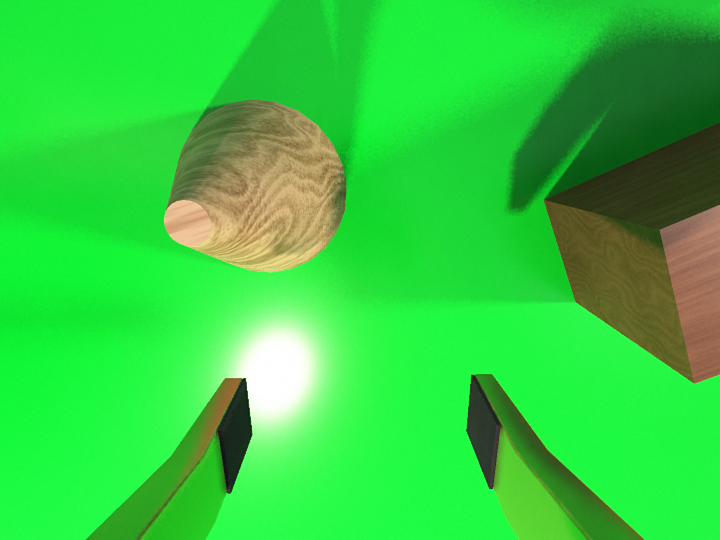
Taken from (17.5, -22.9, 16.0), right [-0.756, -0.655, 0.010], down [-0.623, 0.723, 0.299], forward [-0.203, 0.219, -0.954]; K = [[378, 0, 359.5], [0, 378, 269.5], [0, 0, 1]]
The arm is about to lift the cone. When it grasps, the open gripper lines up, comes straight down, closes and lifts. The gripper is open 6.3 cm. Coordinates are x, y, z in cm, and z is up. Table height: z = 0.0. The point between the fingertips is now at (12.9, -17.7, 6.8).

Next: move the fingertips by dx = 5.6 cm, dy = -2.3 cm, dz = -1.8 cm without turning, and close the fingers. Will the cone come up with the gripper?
Yes

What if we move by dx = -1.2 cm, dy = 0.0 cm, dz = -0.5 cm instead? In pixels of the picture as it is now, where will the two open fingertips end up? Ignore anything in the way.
(287, 418) and (491, 414)

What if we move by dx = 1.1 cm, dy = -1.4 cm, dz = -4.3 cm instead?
(277, 294) and (441, 291)

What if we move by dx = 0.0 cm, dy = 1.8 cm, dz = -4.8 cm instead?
(255, 361) and (406, 358)

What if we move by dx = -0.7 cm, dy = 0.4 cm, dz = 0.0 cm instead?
(260, 428) and (473, 424)

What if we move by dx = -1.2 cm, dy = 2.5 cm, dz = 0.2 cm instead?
(232, 486) and (438, 482)

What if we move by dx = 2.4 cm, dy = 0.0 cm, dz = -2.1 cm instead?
(208, 325) and (400, 322)

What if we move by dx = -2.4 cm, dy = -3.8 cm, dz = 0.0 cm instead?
(400, 366) and (625, 363)
